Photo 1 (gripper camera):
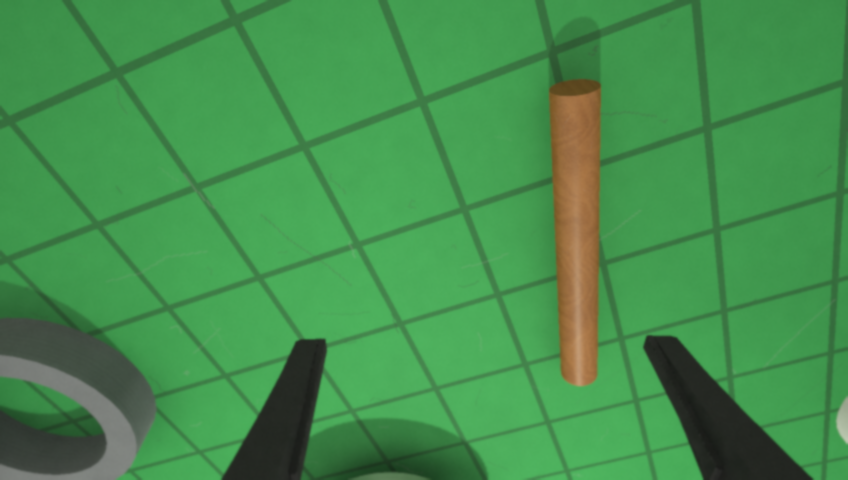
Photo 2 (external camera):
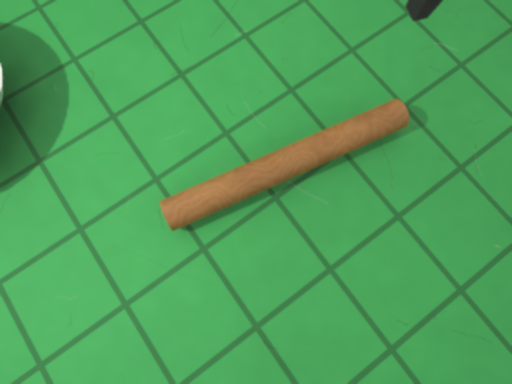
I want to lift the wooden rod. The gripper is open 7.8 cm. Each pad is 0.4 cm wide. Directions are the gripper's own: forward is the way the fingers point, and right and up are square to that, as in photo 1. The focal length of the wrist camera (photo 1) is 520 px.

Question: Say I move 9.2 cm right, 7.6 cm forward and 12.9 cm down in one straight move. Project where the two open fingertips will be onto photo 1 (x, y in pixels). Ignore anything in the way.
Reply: (559, 421) and (713, 420)

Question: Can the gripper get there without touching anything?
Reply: Yes
